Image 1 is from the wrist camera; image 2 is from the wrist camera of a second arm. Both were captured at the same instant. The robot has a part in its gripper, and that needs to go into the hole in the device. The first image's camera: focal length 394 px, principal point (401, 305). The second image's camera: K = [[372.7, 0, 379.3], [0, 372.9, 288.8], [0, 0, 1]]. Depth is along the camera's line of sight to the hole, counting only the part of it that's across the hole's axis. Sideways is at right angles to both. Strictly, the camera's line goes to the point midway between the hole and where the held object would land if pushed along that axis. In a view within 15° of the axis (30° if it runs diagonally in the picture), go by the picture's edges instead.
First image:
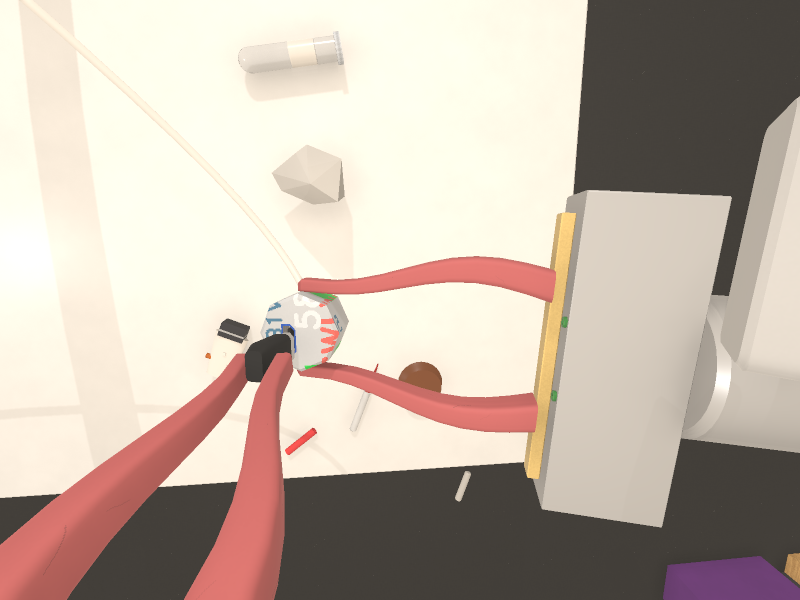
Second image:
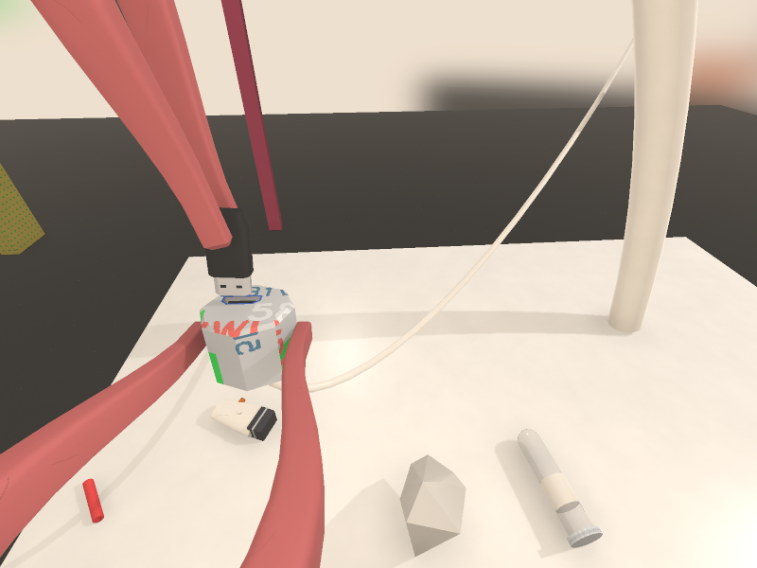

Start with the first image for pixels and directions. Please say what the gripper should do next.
Swing the part's rear end 5 degrees to the right and 4 degrees toward the bottom of the picture, pivoting on its tip. Shift the part 1.6 mm to the left and 2.0 mm toward the top of the picture. Then push it straight in.
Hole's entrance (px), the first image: (289, 340)
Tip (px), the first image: (289, 347)
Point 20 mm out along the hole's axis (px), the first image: (274, 353)
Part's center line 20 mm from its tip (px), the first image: (270, 357)
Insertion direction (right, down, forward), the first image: [0.04, -0.18, 0.98]
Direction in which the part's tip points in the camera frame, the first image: [0.12, -0.11, 0.99]
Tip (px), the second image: (233, 293)
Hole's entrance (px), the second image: (241, 299)
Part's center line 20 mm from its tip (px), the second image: (228, 247)
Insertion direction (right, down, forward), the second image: [-0.01, 0.87, 0.50]
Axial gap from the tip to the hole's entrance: 4.1 mm
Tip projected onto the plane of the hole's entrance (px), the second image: (235, 302)
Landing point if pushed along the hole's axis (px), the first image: (292, 344)
